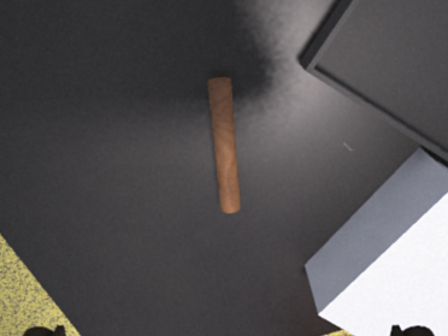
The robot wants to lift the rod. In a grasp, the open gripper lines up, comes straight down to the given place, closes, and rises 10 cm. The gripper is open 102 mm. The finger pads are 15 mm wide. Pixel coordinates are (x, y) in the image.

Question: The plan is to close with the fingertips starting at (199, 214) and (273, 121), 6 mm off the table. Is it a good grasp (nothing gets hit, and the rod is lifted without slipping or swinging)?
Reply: Yes
